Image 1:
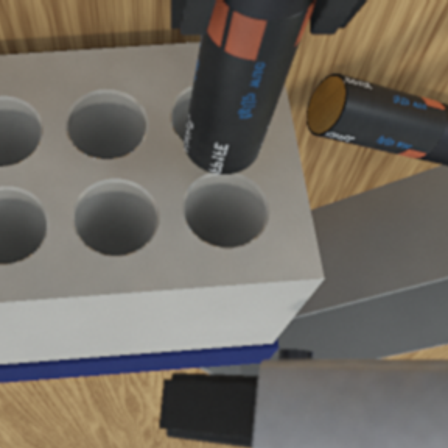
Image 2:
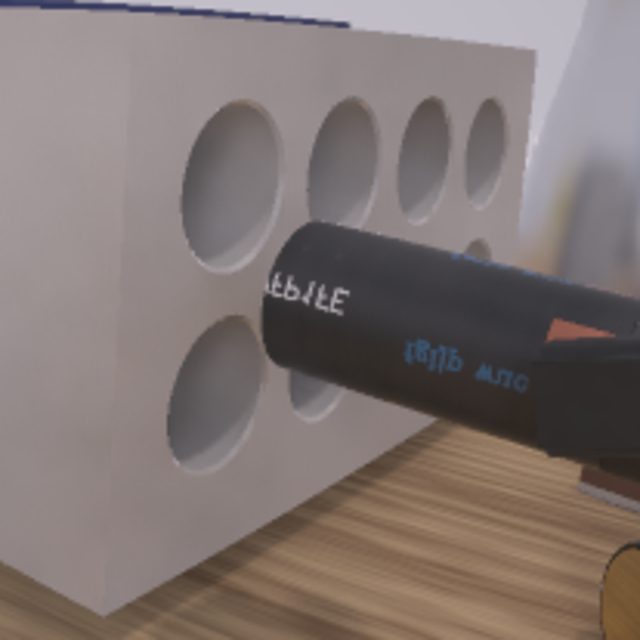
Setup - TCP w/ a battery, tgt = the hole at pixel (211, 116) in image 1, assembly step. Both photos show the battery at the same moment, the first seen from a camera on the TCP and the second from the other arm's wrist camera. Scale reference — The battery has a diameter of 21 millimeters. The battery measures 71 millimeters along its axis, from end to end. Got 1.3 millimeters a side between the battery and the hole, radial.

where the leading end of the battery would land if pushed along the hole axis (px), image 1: (214, 168)

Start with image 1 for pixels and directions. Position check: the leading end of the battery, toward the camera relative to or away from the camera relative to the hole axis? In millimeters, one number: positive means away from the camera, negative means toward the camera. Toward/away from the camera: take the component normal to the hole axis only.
-17.3
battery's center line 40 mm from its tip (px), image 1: (257, 12)
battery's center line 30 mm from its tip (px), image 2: (501, 350)
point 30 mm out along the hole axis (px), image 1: (231, 32)
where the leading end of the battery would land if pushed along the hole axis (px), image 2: (235, 278)

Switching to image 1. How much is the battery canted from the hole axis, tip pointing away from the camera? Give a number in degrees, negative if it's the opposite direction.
-1

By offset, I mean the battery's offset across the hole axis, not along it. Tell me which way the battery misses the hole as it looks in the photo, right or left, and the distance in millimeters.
Right, 4.7 millimeters

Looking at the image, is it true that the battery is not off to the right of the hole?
No
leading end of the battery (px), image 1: (221, 142)
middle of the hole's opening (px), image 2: (220, 396)
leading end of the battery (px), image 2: (302, 294)
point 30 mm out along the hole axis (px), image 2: (399, 455)
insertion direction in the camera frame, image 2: [-0.75, -0.22, 0.63]
